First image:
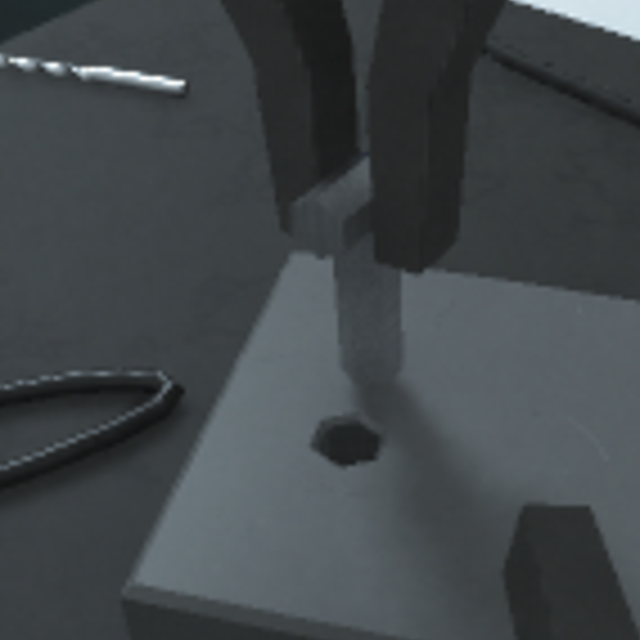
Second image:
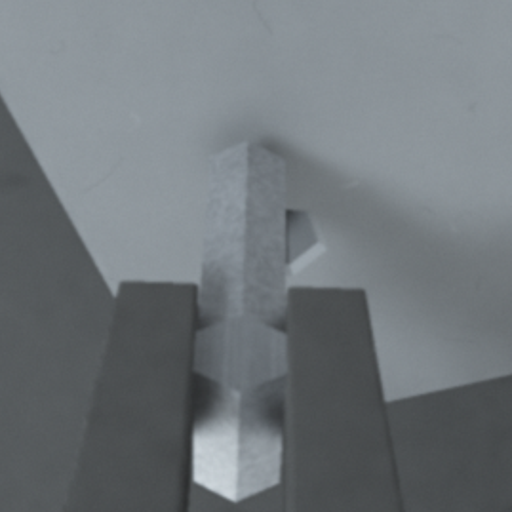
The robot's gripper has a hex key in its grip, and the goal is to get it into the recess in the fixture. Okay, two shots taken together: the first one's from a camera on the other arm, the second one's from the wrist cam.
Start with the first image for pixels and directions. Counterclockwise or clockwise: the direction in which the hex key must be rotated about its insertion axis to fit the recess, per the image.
counterclockwise
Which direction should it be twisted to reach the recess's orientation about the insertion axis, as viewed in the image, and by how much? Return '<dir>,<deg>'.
counterclockwise,19
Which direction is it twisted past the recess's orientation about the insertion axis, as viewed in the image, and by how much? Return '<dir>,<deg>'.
clockwise,19
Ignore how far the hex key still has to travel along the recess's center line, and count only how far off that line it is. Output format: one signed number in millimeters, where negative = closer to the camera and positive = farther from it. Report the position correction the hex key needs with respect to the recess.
-12
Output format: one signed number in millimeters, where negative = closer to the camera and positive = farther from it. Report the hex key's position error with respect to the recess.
12
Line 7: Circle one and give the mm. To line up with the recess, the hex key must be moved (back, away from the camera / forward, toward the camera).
Forward, toward the camera, 12 mm
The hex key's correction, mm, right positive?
-3 mm
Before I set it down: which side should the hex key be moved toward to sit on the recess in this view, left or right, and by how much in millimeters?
Left, 3 millimeters
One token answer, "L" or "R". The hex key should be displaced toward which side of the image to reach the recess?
L
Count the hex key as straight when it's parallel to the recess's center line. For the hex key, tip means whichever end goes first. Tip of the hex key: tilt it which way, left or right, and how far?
2° to the left
